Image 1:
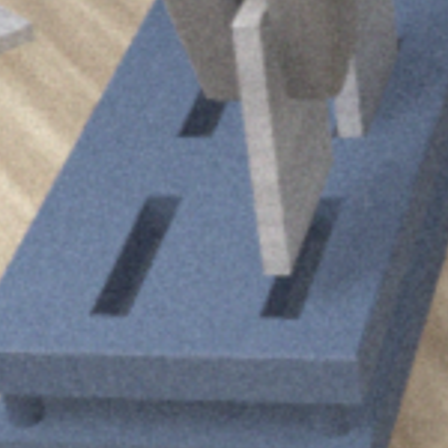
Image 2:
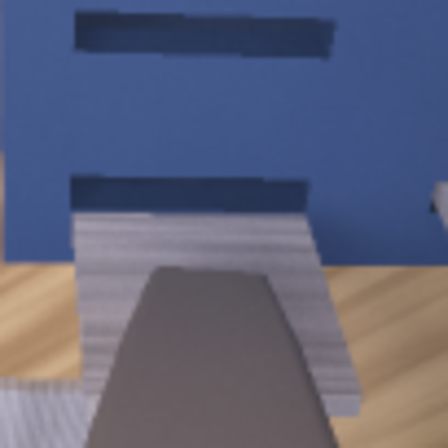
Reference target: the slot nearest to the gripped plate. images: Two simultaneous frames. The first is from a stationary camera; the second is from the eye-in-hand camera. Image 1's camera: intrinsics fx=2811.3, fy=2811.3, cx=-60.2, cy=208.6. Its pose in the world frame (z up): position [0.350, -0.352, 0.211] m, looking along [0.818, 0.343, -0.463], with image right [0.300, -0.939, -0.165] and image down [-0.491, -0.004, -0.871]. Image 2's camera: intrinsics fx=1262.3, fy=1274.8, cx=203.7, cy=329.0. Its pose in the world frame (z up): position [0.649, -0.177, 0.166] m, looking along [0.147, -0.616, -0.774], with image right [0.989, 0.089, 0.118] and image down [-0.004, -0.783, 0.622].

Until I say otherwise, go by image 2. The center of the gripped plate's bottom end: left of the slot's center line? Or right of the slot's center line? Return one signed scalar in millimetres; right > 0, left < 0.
-0.9
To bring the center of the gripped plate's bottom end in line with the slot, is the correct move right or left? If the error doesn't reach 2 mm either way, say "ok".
ok
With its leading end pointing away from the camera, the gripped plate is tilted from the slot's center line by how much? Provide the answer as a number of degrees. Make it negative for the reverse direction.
0
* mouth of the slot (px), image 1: [303, 255]
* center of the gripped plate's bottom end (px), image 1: [300, 216]
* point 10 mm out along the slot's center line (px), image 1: [295, 190]
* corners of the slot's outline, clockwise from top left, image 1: [306, 196], [344, 196], [298, 319], [258, 318]
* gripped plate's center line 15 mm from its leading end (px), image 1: [288, 117]
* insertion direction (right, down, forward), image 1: [0.17, 0.87, 0.46]
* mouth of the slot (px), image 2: [190, 194]
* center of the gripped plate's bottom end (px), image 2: [189, 224]
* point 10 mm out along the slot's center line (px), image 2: [198, 236]
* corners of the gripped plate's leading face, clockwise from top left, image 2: [73, 212], [304, 214], [301, 235], [72, 234]
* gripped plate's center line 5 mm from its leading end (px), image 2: [193, 246]
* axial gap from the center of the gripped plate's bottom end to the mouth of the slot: 6.4 mm
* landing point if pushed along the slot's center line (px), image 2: [184, 197]
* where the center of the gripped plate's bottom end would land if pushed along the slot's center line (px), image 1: [305, 258]
